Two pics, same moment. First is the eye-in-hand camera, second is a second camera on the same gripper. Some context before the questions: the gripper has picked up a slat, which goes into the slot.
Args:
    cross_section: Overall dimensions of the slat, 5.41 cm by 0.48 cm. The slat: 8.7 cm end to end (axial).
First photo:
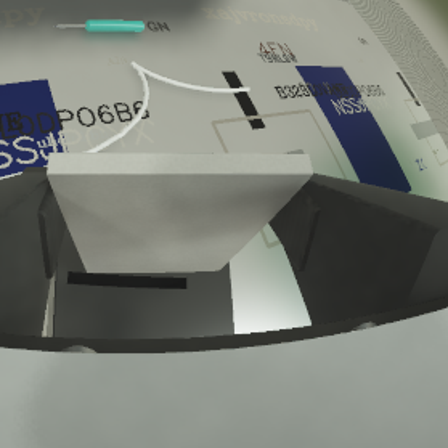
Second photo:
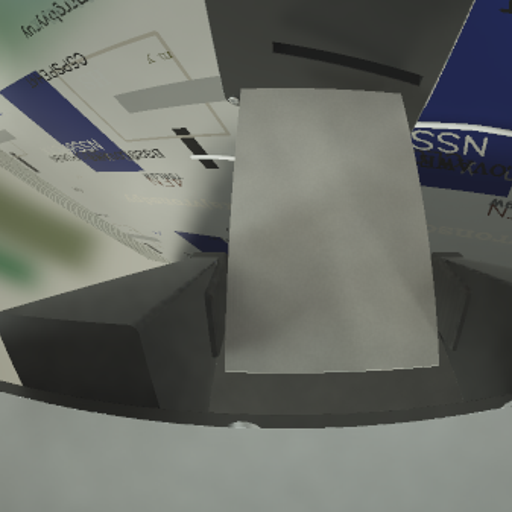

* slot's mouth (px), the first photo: [129, 281]
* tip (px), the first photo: [153, 267]
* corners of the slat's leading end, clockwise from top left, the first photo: [87, 261], [217, 259], [218, 270], [87, 272]
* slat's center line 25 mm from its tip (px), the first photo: [159, 250]
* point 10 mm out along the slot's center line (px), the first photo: [136, 276]
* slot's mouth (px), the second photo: [347, 61]
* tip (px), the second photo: [322, 93]
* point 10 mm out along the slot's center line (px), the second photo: [342, 79]
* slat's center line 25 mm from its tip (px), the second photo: [326, 153]
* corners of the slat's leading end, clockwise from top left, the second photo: [240, 88], [400, 93], [397, 102], [242, 98]
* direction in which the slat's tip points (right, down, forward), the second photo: [0.00, -0.95, 0.30]
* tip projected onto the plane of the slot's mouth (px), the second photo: [330, 64]
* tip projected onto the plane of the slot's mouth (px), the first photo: [142, 274]
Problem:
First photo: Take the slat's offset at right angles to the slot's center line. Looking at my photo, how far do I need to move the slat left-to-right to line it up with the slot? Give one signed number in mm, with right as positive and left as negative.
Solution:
-5.7 mm
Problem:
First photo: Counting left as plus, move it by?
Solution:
5.7 mm
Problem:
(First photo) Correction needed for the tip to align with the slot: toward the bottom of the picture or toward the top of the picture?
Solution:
down
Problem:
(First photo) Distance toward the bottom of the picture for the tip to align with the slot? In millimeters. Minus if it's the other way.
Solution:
3.1
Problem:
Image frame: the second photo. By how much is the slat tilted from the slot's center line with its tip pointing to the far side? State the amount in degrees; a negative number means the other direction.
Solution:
1
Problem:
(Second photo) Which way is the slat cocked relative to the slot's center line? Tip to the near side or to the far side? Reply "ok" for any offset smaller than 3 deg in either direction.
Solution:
ok
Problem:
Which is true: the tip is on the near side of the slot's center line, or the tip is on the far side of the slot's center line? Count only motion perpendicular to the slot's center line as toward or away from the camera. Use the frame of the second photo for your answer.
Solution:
far side
